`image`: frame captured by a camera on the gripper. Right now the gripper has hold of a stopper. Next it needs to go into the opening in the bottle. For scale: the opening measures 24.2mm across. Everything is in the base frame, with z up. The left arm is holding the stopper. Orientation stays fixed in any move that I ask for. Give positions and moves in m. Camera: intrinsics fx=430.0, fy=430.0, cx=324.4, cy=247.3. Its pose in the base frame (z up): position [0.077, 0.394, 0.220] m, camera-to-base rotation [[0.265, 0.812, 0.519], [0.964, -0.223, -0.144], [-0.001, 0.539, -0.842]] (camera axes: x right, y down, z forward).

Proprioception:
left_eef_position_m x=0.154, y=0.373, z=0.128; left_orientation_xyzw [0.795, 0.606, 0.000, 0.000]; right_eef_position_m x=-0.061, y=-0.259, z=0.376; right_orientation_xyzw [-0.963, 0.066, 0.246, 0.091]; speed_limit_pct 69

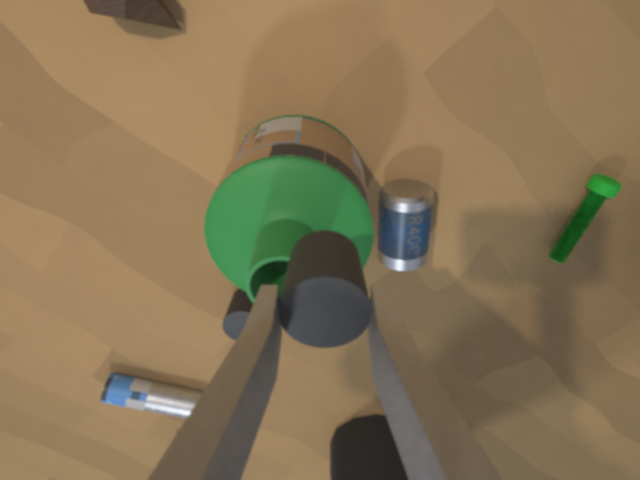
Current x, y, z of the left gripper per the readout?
x=0.154, y=0.373, z=0.128
